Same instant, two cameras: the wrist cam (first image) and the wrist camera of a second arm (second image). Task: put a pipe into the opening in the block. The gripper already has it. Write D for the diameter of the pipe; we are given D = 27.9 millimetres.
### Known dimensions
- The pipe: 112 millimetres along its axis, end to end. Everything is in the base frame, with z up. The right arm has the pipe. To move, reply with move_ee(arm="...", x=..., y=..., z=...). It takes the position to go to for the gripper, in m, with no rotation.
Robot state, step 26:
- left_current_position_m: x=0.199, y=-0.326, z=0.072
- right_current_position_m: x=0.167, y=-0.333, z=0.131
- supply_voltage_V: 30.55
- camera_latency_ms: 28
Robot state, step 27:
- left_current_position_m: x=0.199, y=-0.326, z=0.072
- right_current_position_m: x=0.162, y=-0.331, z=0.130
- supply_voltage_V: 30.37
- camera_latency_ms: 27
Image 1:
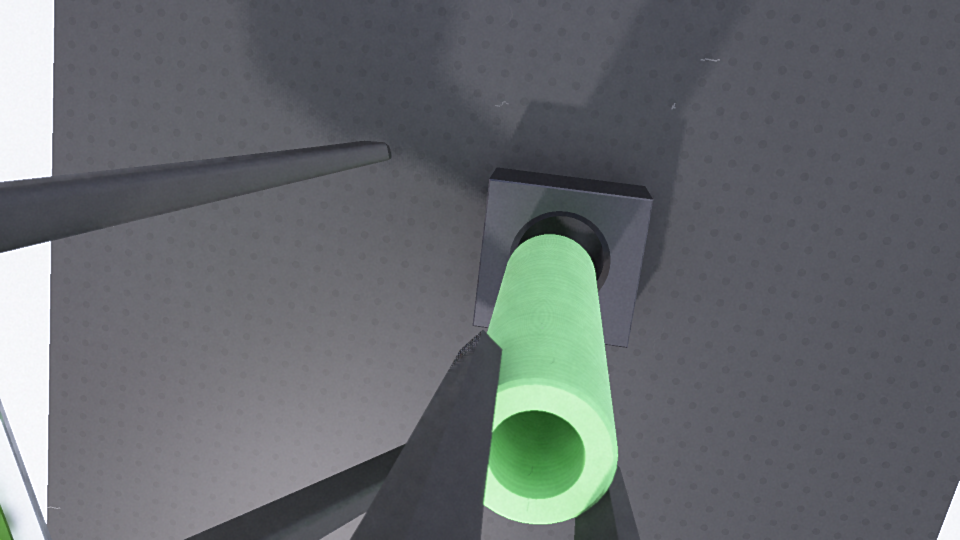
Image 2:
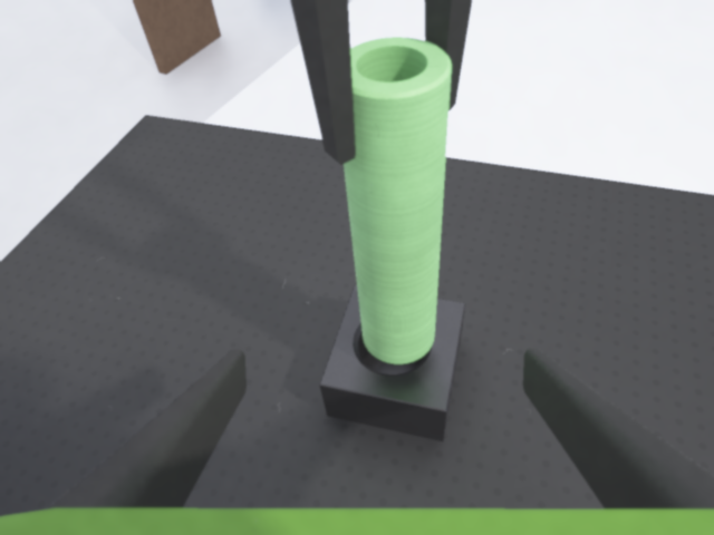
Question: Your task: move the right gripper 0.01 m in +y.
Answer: move_ee(arm="right", x=0.162, y=-0.321, z=0.130)
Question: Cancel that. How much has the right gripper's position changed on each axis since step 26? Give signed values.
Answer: x=-0.005, y=0.002, z=-0.001
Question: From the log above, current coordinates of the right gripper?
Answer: x=0.162, y=-0.331, z=0.130
